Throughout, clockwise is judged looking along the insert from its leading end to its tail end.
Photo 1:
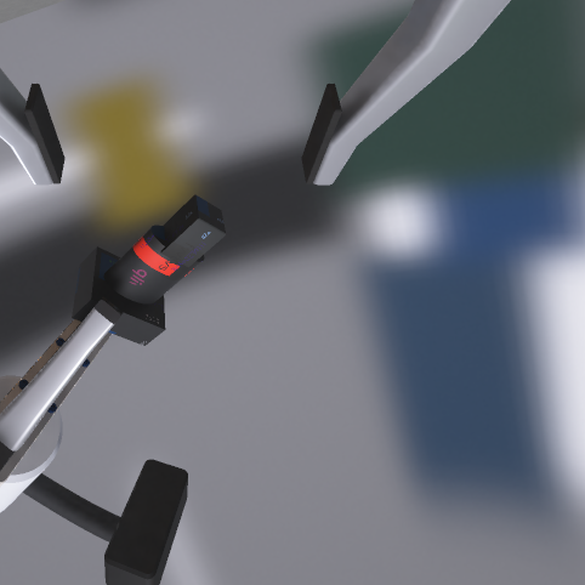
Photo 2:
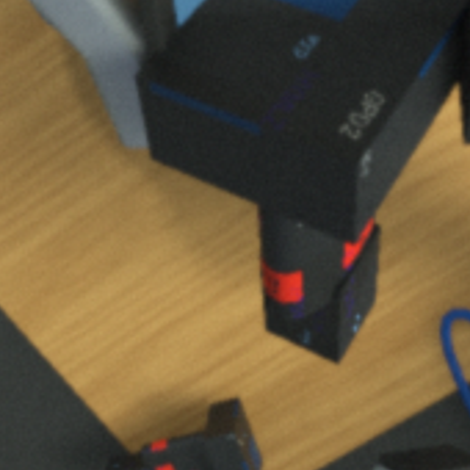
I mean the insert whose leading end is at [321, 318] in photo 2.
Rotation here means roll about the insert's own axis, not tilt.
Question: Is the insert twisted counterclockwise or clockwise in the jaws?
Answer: counterclockwise

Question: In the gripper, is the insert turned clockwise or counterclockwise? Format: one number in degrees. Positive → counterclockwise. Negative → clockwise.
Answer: 28

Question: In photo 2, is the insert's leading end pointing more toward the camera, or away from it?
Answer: away
